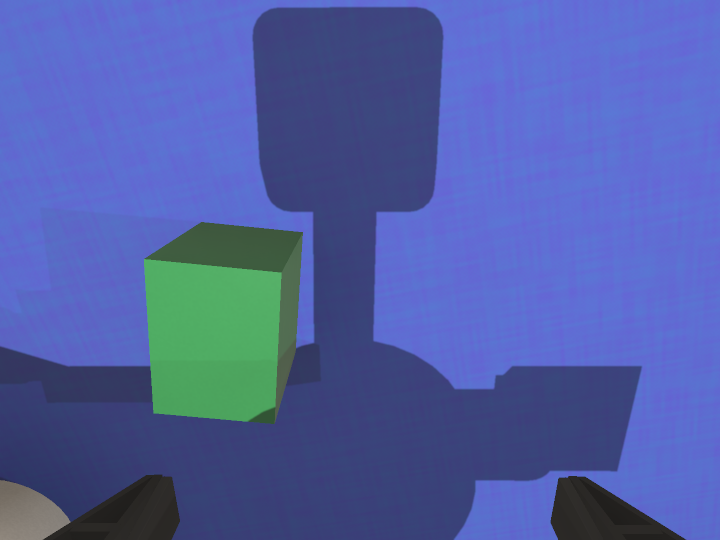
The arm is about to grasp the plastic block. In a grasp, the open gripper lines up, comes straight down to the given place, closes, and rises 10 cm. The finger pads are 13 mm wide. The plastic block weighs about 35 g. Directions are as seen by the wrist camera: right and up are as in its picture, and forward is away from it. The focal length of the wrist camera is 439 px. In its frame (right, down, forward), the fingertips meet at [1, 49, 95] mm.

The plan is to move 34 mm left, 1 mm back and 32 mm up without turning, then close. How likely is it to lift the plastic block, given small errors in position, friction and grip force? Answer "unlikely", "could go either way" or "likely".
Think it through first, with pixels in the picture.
Open fingertips: [16, 350] and [396, 350]
Their height above the table: 40 mm
Way in: clear.
Between the pads: nothing. They close 5 mm short of it.
Answer: unlikely

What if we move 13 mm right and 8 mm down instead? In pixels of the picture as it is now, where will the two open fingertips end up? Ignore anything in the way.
[240, 535] and [614, 537]

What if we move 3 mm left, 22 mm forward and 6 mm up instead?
[202, 430] and [506, 431]

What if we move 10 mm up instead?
[177, 452] and [553, 453]

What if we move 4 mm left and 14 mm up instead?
[158, 432] and [534, 433]
